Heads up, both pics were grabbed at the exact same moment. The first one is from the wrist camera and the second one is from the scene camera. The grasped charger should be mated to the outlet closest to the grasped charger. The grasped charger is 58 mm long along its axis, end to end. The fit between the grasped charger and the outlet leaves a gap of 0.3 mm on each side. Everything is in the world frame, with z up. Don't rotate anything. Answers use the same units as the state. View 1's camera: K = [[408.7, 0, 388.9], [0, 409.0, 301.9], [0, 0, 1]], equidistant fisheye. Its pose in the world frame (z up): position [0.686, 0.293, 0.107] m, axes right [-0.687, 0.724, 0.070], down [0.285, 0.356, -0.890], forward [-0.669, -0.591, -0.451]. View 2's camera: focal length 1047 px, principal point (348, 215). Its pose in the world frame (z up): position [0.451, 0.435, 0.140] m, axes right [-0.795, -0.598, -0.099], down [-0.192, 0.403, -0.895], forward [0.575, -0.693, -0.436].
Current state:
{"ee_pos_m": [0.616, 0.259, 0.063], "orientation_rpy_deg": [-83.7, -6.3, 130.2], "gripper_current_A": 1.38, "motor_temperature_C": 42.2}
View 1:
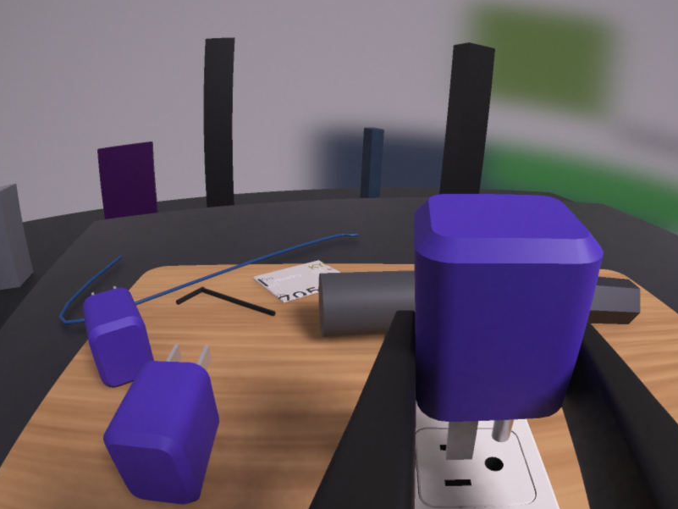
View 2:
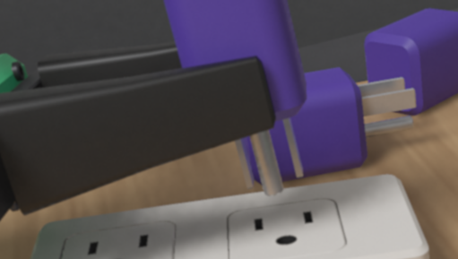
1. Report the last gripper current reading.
1.38 A
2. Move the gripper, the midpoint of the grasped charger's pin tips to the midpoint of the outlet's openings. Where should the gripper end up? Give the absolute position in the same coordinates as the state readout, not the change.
[0.614, 0.259, 0.051]
